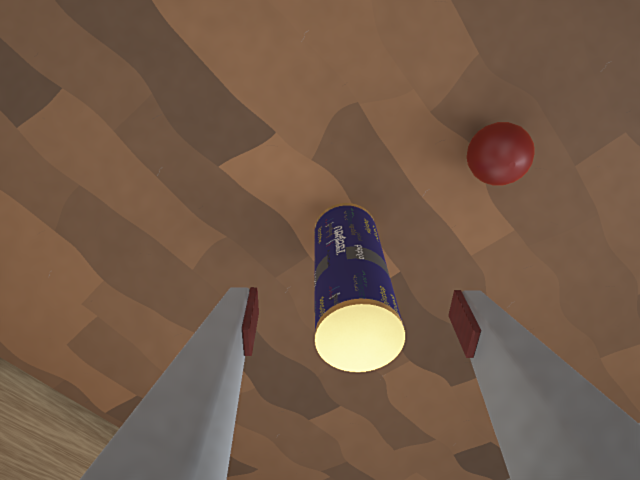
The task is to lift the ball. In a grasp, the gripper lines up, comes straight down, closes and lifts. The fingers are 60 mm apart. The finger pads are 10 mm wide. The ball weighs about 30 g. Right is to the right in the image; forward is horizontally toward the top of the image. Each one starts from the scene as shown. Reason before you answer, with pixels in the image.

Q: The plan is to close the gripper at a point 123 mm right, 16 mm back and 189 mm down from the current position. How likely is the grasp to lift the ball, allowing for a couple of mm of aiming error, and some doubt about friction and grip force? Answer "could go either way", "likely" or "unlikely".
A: Open fingertips: (460, 153) and (543, 155)
Their height above the table: 27 mm
Way in: clear.
The fingers overlap it by 19 mm from their tips.
Width at the pads: 44 mm
Once gripped, the pads press on it about 10° from head-on.
Weight: about 30 g
Center of mass: (499, 154), 1 mm horizontally from the middle of where it's gripped
The pads can hold that.
Answer: likely

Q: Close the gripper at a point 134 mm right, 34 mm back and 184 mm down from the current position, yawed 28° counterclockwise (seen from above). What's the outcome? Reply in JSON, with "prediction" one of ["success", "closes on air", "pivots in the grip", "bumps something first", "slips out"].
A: Open fingertips: (474, 196) and (555, 161)
Their height above the table: 32 mm
Way in: clear.
The fingers overlap it by 9 mm from their tips.
They meet a corner or a slope.
That's too steep for friction to hold.
Answer: {"prediction": "slips out"}

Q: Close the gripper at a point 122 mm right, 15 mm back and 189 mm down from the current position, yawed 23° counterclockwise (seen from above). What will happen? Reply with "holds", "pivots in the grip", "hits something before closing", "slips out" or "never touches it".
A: Open fingertips: (459, 167) and (542, 138)
Their height above the table: 27 mm
Way in: clear.
The fingers overlap it by 19 mm from their tips.
Width at the pads: 43 mm
Once gripped, the pads press on it about 10° from head-on.
Weight: about 30 g
Center of mass: (499, 154), 3 mm horizontally from the middle of where it's gripped
The pads can hold that.
Answer: holds

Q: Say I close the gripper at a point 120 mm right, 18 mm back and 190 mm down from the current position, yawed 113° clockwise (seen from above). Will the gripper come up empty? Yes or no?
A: Open fingertips: (472, 190) and (522, 117)
Their height above the table: 26 mm
Way in: clear.
The fingers overlap it by 20 mm from their tips.
Width at the pads: 44 mm
Once gripped, the pads press on it about 10° from head-on.
Weight: about 30 g
Center of mass: (499, 154), 3 mm horizontally from the middle of where it's gripped
The pads can hold that.
Answer: No

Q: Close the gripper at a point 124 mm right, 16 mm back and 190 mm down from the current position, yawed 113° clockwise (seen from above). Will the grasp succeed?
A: Open fingertips: (478, 189) and (528, 115)
Their height above the table: 26 mm
Way in: clear.
The fingers overlap it by 20 mm from their tips.
Width at the pads: 44 mm
Once gripped, the pads press on it about 10° from head-on.
Weight: about 30 g
Center of mass: (499, 154), 0 mm horizontally from the middle of where it's gripped
The pads can hold that.
Answer: Yes.
